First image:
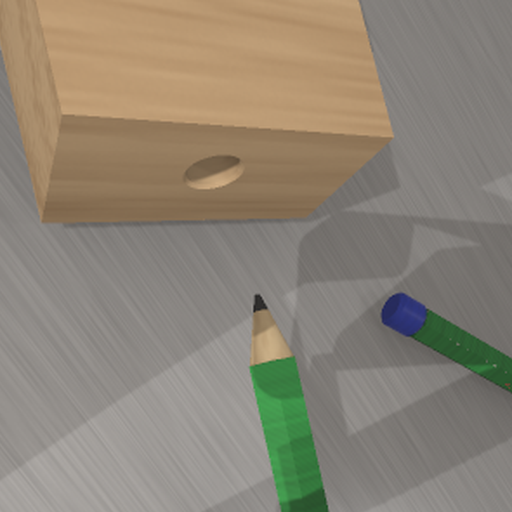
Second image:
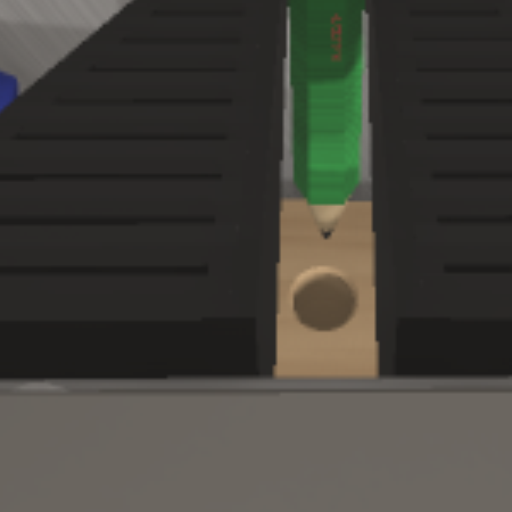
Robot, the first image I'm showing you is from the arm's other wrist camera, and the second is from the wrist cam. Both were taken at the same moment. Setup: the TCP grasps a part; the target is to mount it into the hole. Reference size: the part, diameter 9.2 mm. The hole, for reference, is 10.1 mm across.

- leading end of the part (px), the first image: (257, 294)
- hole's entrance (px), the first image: (214, 173)
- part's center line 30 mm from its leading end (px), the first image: (294, 463)
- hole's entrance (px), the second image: (323, 298)
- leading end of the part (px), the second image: (326, 236)
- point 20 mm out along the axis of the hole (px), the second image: (326, 227)
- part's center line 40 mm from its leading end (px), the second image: (326, 29)
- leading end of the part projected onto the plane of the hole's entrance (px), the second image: (322, 324)
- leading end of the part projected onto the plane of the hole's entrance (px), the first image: (224, 159)

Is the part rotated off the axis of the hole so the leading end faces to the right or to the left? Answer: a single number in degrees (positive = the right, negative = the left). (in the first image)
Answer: 1

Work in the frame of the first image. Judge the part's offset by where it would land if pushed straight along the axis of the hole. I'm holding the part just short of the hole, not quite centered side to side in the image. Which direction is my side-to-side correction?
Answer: Leftward.

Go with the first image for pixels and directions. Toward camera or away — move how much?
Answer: 3.9 mm away from the camera.

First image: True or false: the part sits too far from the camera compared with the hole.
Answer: False

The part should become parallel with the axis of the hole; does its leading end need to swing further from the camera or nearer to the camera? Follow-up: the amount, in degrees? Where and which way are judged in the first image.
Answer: further, 5°

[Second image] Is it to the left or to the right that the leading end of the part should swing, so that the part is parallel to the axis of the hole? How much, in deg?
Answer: left, 1°
